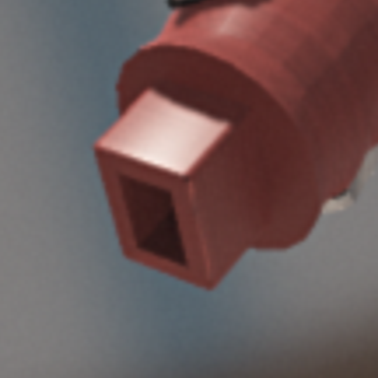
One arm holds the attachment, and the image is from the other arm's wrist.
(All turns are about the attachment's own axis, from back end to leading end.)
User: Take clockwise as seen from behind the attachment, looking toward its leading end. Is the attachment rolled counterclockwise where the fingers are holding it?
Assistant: Yes

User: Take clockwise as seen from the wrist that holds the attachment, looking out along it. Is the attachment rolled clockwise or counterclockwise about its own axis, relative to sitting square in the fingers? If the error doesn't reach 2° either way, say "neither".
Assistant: Counterclockwise

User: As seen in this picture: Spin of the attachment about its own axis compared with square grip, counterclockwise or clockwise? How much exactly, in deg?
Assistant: Clockwise, 14°

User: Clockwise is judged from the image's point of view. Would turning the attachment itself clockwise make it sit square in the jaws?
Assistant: No
